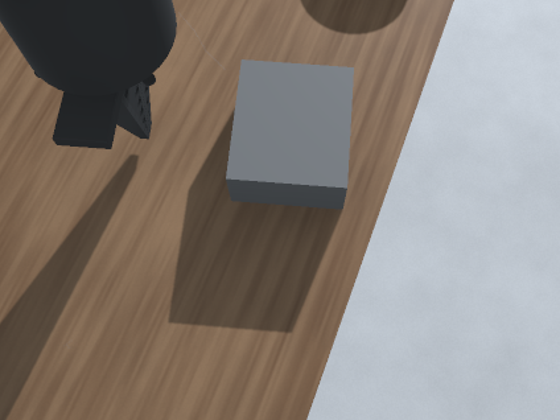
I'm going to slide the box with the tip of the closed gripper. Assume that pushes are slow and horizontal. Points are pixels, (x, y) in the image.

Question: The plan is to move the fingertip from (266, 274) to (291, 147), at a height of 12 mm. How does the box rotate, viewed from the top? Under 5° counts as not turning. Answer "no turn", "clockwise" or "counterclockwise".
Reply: no turn
